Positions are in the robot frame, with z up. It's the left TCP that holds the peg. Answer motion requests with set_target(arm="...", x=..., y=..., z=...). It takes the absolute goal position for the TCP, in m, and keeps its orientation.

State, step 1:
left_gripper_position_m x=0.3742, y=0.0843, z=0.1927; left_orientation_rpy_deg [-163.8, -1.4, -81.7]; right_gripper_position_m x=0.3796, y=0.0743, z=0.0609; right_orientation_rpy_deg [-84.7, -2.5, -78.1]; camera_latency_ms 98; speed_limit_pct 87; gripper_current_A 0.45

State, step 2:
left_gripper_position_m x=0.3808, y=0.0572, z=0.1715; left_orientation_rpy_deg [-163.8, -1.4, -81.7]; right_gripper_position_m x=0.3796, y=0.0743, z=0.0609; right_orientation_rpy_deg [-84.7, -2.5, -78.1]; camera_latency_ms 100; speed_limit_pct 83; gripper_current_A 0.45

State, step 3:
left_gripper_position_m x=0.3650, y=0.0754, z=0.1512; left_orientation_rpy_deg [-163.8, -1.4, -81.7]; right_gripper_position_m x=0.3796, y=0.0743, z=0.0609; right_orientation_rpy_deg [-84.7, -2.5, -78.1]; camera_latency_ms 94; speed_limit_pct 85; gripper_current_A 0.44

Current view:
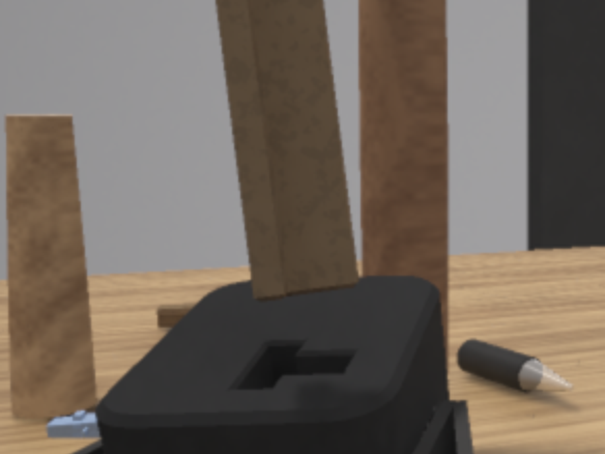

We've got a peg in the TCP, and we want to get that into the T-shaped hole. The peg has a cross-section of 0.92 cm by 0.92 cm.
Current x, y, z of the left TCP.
x=0.3650, y=0.0754, z=0.1512
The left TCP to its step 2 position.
set_target(arm="left", x=0.3808, y=0.0572, z=0.1715)
